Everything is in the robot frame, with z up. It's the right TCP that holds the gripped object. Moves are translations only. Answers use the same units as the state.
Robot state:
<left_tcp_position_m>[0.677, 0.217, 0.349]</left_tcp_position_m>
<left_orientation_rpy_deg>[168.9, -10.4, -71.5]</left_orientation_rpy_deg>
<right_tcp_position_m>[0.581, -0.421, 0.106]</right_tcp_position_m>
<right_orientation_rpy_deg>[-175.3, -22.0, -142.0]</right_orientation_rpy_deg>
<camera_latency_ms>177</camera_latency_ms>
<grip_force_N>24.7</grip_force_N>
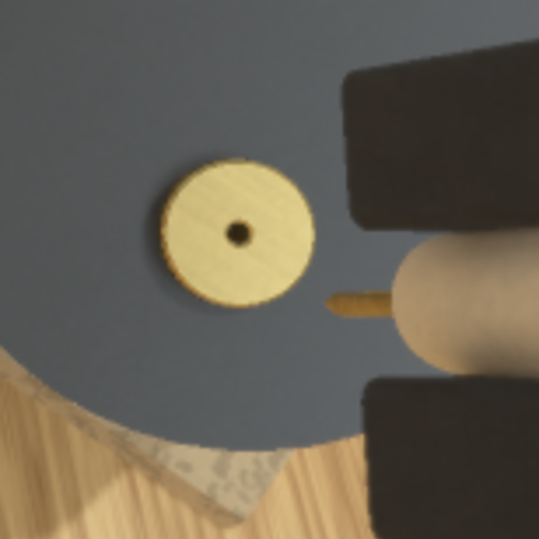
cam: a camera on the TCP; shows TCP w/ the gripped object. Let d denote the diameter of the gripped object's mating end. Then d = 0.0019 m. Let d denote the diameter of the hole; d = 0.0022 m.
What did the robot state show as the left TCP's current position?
[0.677, 0.217, 0.349]
